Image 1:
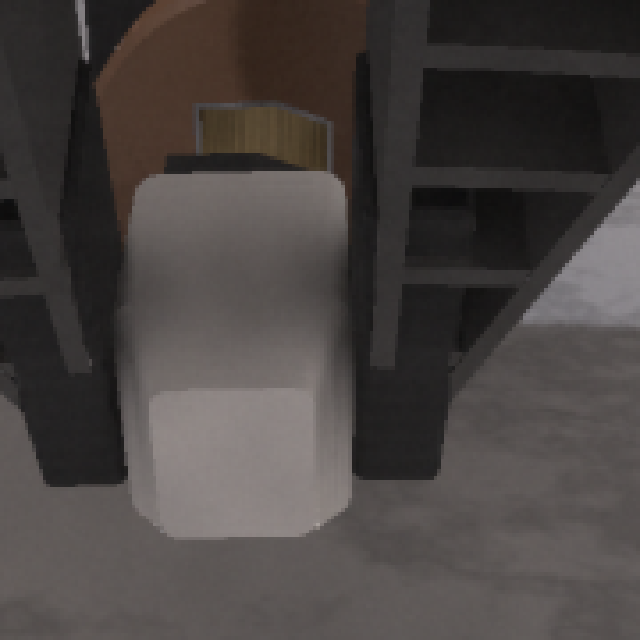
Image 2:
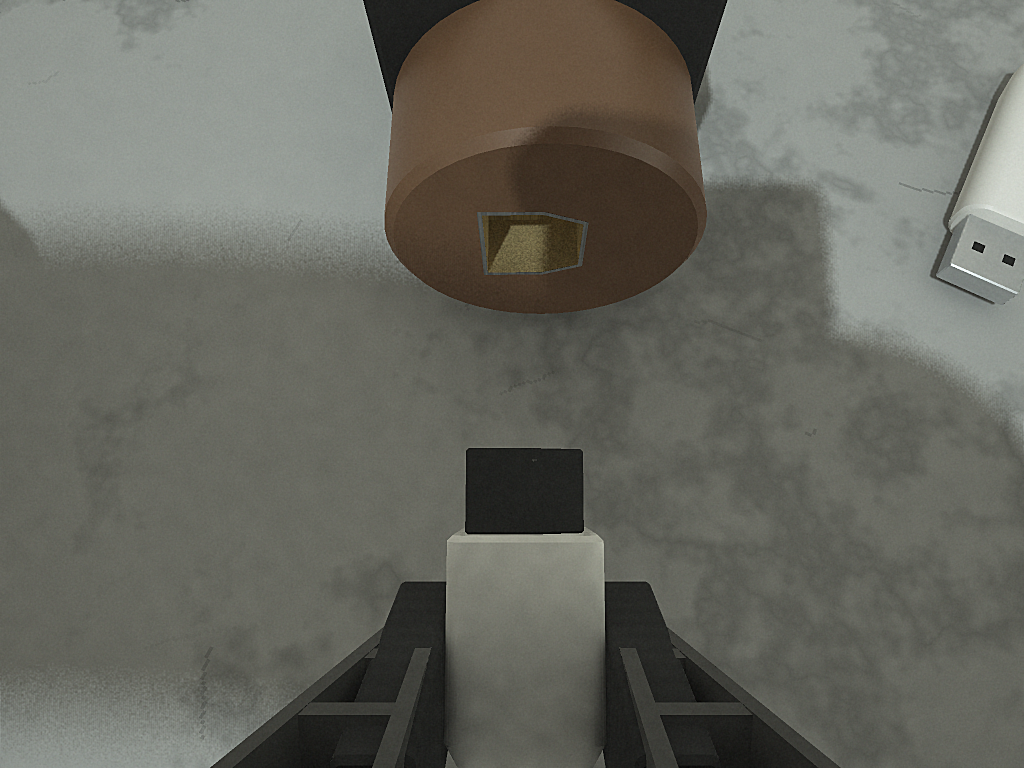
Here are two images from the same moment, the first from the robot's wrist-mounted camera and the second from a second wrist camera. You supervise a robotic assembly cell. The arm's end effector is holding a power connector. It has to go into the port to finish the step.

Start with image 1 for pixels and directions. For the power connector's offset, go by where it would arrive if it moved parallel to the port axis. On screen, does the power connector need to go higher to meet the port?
No
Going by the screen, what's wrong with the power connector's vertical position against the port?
It's high
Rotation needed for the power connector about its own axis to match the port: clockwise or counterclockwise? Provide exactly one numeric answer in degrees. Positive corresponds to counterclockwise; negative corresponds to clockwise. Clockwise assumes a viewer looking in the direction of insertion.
0.0
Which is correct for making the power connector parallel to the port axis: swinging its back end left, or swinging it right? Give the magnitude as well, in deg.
right, 0.2°
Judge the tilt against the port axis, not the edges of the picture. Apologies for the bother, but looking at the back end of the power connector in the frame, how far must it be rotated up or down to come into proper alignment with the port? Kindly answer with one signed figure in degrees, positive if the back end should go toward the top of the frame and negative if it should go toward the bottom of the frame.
+11.7°
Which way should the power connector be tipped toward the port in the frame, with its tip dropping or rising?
dropping
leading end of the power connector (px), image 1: (245, 222)
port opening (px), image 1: (264, 170)
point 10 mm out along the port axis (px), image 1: (263, 195)
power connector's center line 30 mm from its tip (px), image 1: (236, 424)
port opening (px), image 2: (532, 245)
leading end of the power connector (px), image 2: (525, 451)
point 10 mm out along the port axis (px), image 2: (533, 311)
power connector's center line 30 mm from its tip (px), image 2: (525, 726)
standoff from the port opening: 29.6 mm
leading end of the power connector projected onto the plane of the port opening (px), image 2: (523, 233)
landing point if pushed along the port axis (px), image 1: (251, 145)
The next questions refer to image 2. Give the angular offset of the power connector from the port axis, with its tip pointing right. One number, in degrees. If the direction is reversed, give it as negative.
0.5
